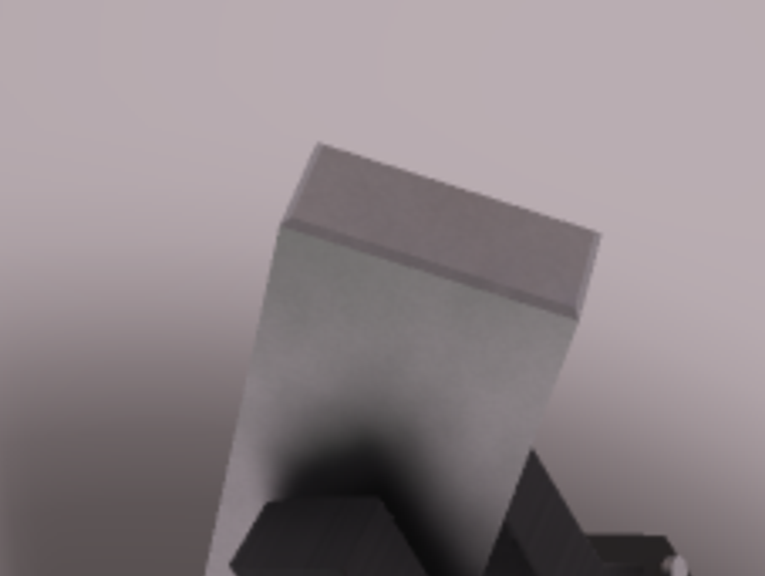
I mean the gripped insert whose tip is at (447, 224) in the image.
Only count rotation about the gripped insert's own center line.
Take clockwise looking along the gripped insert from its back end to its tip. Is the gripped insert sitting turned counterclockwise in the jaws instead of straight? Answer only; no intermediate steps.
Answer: No

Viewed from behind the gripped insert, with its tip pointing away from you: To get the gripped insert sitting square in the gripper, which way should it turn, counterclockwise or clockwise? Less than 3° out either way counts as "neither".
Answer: Counterclockwise

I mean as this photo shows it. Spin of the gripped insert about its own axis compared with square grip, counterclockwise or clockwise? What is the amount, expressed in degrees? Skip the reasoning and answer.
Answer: 8° counterclockwise
